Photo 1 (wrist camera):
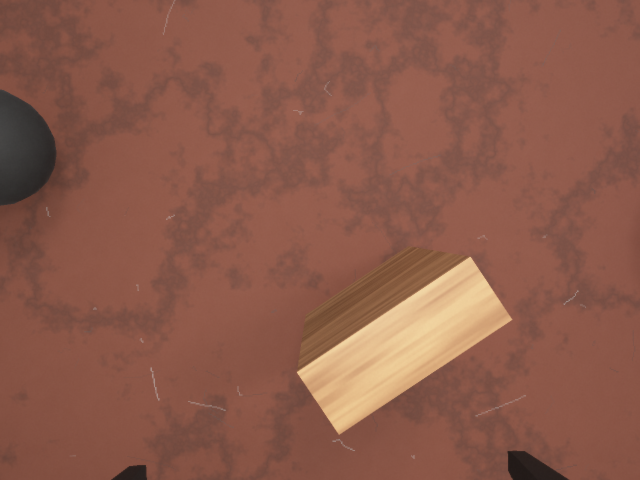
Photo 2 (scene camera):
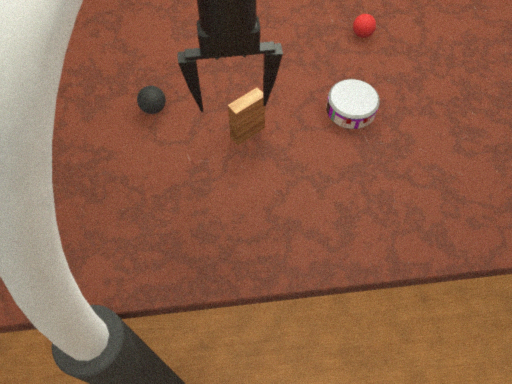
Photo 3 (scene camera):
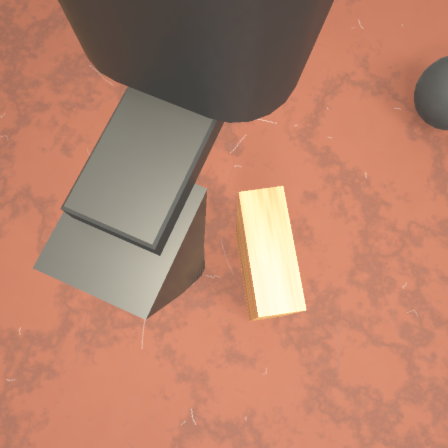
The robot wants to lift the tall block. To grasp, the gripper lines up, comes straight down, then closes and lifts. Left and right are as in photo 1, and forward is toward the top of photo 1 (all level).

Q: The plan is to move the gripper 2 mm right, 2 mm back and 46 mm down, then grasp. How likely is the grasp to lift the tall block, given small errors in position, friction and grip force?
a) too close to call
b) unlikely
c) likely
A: b
